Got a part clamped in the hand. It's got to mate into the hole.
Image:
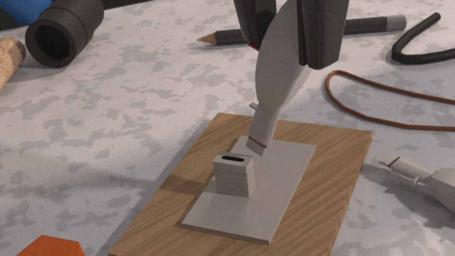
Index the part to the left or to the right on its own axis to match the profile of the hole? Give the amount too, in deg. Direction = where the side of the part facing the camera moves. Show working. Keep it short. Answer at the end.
Across its tip, its midline runs from (246, 145) to (262, 156)
Matched to the hole, that would run from (244, 146) to (263, 155)
So it's rolled about 14° to the left
=> 14 degrees right
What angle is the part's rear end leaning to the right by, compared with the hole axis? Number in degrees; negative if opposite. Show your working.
Tip at (254, 150)
50 mm back along its center line: (294, 35)
If it were straight, that would be at (243, 25)
The difference has a component of 49.0 px to the right
At about 3.07 px/mm, that's 49.0 / 3.07 = 16.0 mm
Its rear end leans asin(16.0 / 50) = 19° that way, so its tip points to the left
=> 19
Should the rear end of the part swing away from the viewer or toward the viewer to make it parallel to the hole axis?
Away
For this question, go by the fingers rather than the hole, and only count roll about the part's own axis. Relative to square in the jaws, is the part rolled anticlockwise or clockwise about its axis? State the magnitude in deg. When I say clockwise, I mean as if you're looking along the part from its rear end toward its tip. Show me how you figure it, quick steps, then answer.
Across its tip, its midline runs from (246, 145) to (262, 156)
Square in the fingers, that would run from (248, 144) to (260, 157)
So it's rolled about 17° anticlockwise
=> 17 degrees anticlockwise
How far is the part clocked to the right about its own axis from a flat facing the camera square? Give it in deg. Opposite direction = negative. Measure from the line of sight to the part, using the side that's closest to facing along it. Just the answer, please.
-22
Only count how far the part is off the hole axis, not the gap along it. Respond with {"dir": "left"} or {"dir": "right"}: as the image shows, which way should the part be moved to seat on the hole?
{"dir": "left"}
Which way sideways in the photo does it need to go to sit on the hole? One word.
left
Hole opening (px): (232, 158)
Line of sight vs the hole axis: 56 degrees
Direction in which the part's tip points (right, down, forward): [-0.23, 0.76, 0.60]
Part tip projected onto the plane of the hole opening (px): (254, 154)
